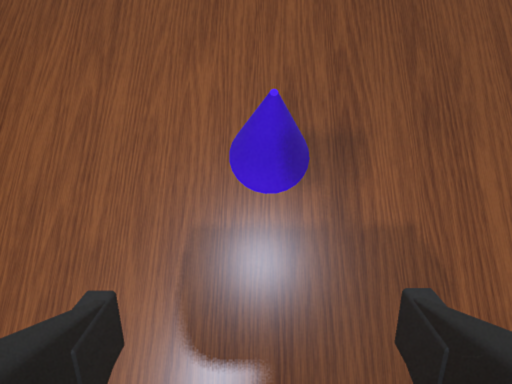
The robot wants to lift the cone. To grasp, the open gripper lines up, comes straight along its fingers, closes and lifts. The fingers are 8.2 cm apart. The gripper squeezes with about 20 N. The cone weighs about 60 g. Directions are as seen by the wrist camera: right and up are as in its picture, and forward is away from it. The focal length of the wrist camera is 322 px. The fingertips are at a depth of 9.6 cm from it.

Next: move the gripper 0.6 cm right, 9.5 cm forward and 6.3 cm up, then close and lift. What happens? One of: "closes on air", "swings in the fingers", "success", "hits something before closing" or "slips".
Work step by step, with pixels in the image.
Open fingertips: (198, 149) and (337, 147)
Their height above the table: 3.5 cm
Way in: clear.
The fingers overlap it by 1.3 cm from their tips.
Width at the pads: 2.6 cm
Once gripped, the pads press on it about 25° from head-on.
Weight: about 60 g
Center of mass: (270, 142)
The pads can hold that.
Answer: success

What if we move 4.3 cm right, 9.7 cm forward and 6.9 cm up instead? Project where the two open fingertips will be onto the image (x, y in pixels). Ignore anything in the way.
(260, 139) and (397, 137)

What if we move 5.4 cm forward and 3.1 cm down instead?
(169, 340) and (346, 339)

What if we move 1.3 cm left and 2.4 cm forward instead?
(113, 293) and (334, 291)

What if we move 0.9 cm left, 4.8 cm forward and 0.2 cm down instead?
(146, 281) and (330, 279)

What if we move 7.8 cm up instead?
(121, 54) and (397, 51)

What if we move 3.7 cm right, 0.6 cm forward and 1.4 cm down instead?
(247, 357) and (509, 355)
